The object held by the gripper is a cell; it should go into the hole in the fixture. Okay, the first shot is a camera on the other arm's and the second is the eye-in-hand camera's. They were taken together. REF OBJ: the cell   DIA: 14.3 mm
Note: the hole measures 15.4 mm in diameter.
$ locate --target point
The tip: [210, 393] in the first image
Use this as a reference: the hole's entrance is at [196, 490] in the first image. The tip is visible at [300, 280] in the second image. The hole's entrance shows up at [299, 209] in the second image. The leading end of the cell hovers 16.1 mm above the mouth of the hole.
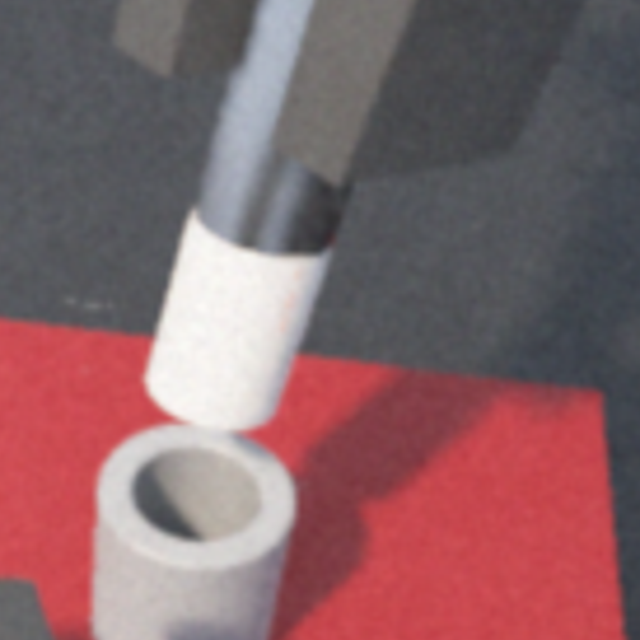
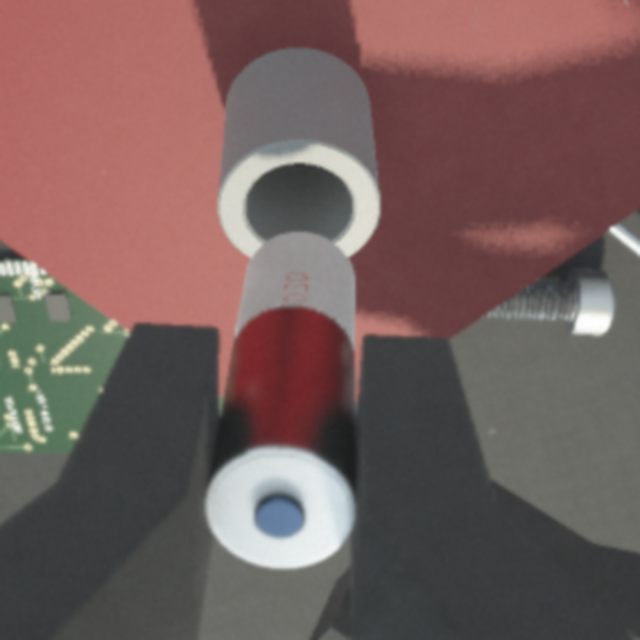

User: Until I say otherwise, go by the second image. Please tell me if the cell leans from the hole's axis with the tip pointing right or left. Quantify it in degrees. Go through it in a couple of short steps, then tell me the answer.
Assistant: Tip at [300, 280]
50 mm back along its center line: [280, 512]
If it were straight, that would be at [304, 597]
The difference has a component of 22.6 px left
At about 10.33 px/mm, that's 22.6 / 10.33 = 2.2 mm
Its back end leans asin(2.2 / 50) = 3° that way, so its tip points right
=> right, 3 degrees
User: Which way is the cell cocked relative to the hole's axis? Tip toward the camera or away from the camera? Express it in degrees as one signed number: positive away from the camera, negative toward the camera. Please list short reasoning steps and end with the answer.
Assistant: If it were straight, the cell would be seen about 40° from end-on
It's seen about 26° from end-on
Its back end leans 40 - 26 = 14° toward the camera, so its tip points away from the camera
=> +14
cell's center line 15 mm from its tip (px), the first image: [247, 275]
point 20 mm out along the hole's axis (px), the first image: [212, 368]
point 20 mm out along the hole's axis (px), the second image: [300, 301]
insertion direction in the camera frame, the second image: [-0.03, -0.62, 0.78]
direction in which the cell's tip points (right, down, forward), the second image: [0.02, -0.41, 0.91]
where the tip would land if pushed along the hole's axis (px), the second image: [299, 208]
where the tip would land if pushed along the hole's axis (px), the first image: [197, 489]
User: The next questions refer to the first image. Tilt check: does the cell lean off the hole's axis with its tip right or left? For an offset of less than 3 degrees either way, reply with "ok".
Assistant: left
